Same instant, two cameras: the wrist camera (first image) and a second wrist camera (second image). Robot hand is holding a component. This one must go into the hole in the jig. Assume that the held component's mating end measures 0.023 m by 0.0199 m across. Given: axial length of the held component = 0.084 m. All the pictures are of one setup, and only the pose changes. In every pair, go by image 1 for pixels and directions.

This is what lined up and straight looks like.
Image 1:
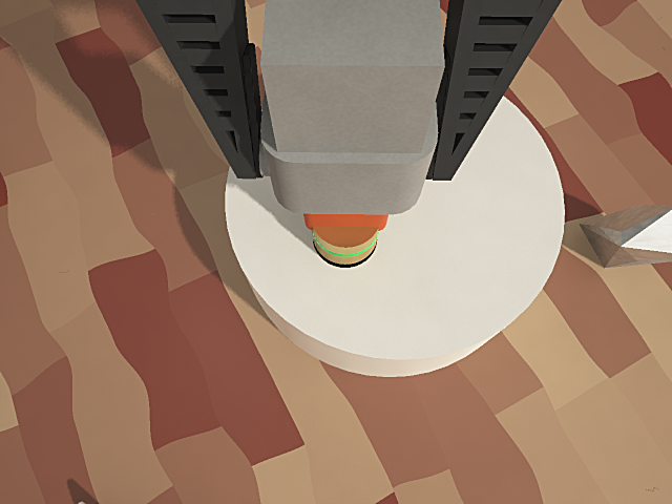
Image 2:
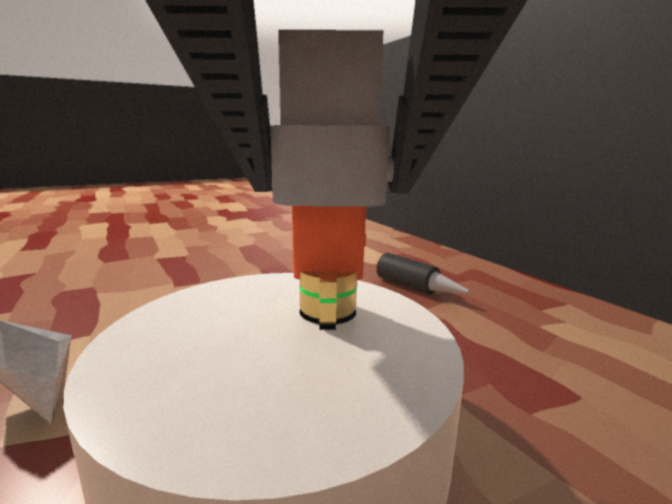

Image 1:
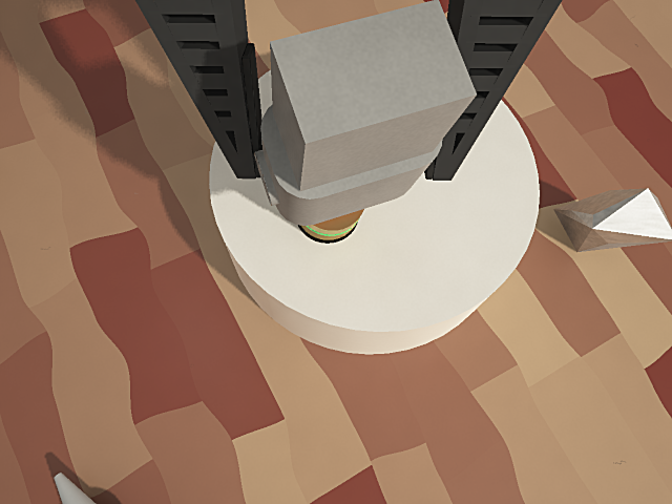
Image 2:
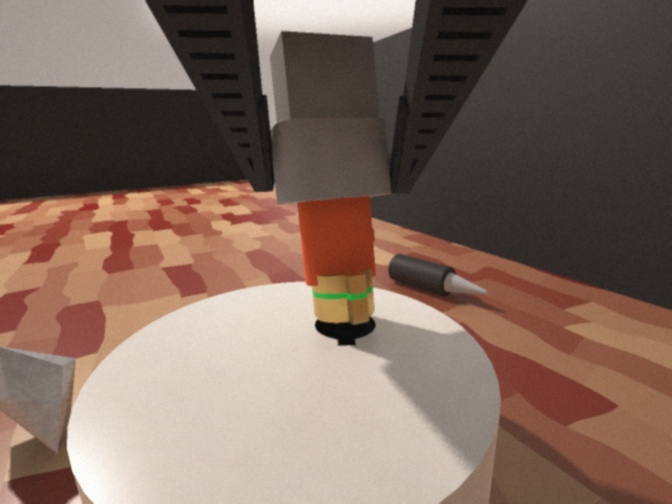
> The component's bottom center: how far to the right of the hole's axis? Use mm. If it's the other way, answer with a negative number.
0
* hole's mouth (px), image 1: (327, 214)
